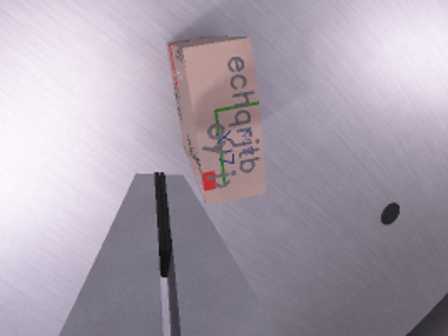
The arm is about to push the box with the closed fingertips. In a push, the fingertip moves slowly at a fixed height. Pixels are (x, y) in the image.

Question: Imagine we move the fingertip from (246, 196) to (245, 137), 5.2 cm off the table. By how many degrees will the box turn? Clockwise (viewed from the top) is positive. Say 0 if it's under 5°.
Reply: -10
